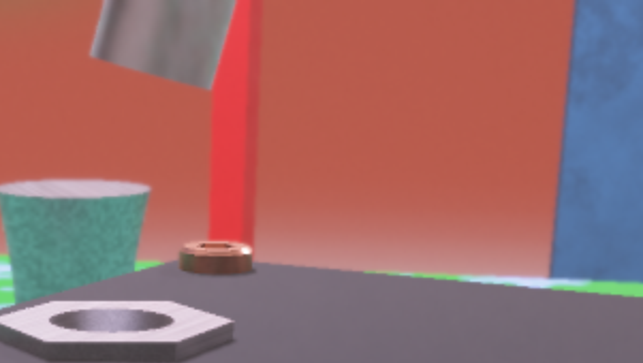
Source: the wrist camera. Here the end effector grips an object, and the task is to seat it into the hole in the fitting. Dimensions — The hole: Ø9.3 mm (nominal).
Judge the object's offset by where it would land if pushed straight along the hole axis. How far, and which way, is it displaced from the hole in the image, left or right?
2.6 mm right

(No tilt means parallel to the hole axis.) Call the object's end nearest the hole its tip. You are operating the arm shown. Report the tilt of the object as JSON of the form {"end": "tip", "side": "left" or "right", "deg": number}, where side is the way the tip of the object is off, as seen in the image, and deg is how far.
{"end": "tip", "side": "left", "deg": 15}

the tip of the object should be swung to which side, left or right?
right

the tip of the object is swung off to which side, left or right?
left
